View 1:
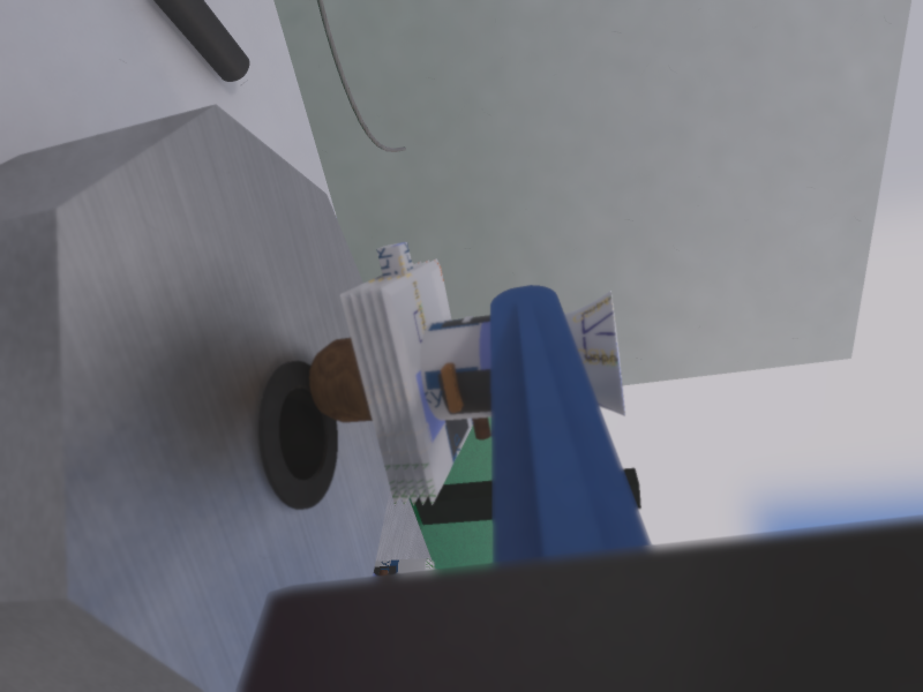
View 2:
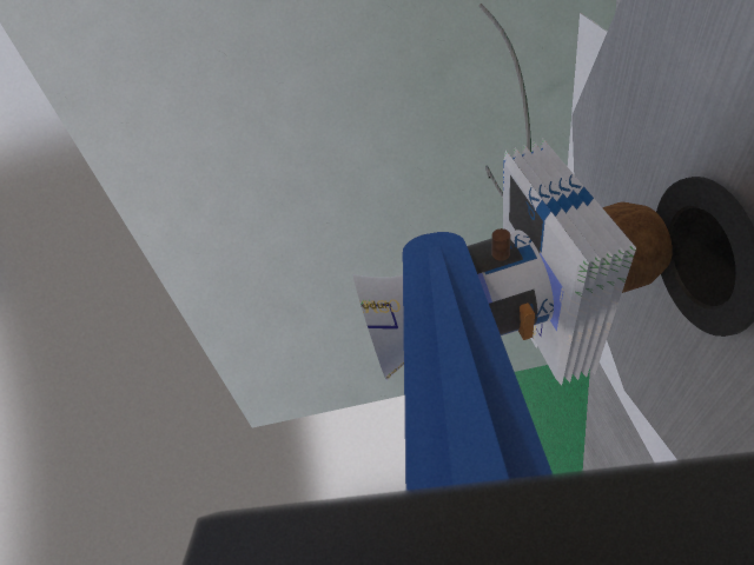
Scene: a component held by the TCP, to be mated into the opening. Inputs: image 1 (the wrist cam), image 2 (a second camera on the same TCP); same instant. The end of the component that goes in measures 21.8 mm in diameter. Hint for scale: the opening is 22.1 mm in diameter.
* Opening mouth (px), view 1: (305, 433)
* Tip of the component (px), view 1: (328, 382)
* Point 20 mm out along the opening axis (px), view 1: (383, 424)
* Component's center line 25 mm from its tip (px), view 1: (416, 373)
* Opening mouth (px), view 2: (698, 257)
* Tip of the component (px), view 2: (648, 238)
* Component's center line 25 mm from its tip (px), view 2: (553, 268)
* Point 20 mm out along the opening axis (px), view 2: (606, 278)
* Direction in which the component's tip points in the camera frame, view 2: [0.95, -0.30, 0.00]
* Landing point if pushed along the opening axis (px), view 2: (657, 236)
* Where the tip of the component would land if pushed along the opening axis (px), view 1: (321, 383)

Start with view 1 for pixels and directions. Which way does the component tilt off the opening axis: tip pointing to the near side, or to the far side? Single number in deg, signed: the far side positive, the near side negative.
6

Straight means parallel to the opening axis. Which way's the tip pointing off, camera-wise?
Away from the camera.

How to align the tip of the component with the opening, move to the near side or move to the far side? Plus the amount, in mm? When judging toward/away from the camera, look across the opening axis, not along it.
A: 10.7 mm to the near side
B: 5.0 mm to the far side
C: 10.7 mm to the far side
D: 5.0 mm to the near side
A

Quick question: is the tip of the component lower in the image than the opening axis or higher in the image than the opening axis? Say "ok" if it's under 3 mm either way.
Higher

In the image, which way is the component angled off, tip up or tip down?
Tip up

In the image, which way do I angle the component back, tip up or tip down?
Tip down

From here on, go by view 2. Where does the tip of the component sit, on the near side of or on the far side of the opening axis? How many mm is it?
14.5 mm to the far side

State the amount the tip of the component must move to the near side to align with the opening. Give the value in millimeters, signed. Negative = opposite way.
14.5

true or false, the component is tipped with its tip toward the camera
false
